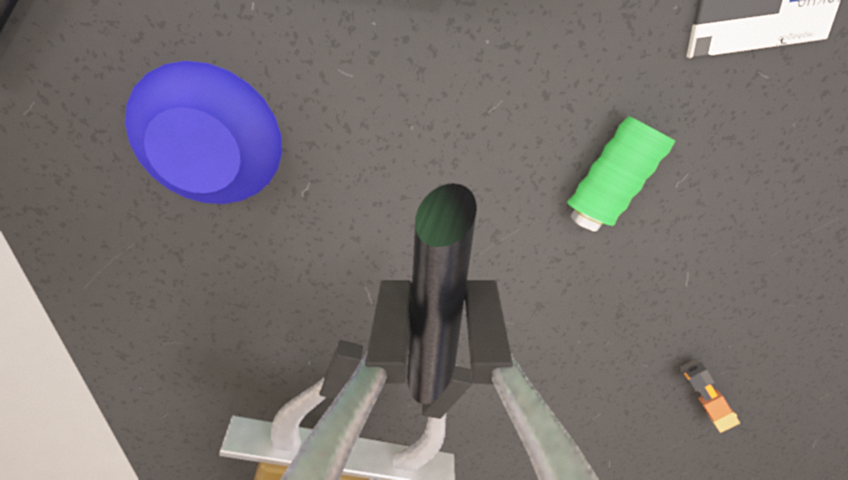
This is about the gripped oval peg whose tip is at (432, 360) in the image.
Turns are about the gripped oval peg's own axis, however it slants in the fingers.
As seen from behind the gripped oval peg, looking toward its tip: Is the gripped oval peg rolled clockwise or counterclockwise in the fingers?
clockwise
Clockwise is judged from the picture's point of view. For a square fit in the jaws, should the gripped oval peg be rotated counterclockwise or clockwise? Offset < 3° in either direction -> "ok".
counterclockwise
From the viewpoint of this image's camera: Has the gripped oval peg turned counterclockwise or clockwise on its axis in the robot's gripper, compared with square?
clockwise
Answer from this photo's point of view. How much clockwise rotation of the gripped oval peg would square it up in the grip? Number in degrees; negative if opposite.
-10.9
